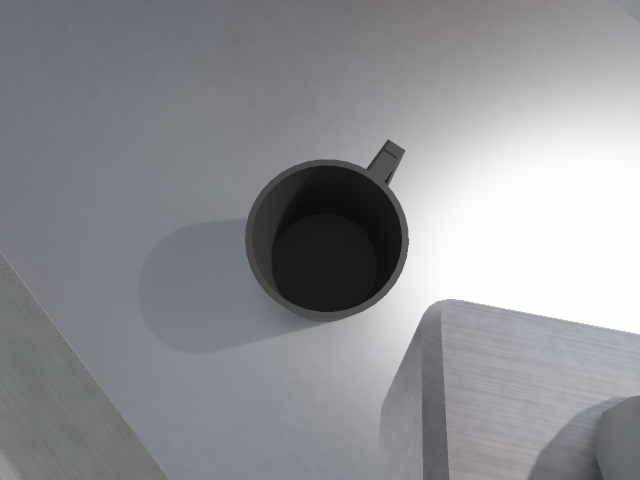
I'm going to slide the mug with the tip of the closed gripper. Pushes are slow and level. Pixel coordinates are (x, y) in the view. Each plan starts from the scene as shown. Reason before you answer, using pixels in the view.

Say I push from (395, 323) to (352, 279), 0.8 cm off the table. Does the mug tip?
Center of mass: (330, 247)
The push is 0.8 cm up, and the edge of the base is 3.9 cm past the center of mass.
Tipping takes table friction over about 4.9, and most tables have less.
Answer: No.

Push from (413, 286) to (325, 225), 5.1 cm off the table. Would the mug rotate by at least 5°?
Center of mass: (330, 247)
Looking along the push, its line passes 0.8 cm right of the center of mass.
Pushing on the right turns it counterclockwise.
Answer: Yes.

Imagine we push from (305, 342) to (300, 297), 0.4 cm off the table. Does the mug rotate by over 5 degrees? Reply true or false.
Center of mass: (330, 247)
Looking along the push, its line passes 2.4 cm left of the center of mass.
Pushing on the left turns it clockwise.
Answer: true

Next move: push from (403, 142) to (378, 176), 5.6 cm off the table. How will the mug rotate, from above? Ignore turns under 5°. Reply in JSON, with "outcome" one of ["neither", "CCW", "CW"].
Center of mass: (330, 247)
The line of the push goes through the center of mass.
That leaves almost no lever to turn it.
Answer: {"outcome": "neither"}

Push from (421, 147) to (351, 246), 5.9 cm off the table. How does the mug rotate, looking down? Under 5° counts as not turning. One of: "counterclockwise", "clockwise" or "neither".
Center of mass: (330, 247)
Looking along the push, its line passes 1.1 cm left of the center of mass.
Pushing on the left turns it clockwise.
Answer: clockwise

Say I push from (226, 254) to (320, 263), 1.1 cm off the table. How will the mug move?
Center of mass: (330, 247)
Looking along the push, its line passes 0.6 cm right of the center of mass.
Pushing on the right turns it counterclockwise.
Answer: It slides, and turns counterclockwise by about 5° (seen from above).

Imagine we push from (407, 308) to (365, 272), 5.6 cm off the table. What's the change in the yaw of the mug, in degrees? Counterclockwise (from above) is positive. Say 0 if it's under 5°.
Center of mass: (330, 247)
The line of the push goes through the center of mass.
That leaves almost no lever to turn it.
Answer: 0

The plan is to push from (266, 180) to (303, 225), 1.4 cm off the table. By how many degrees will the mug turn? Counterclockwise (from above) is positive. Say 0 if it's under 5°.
Center of mass: (330, 247)
Looking along the push, its line passes 0.1 cm right of the center of mass.
That leaves almost no lever to turn it.
Answer: 0
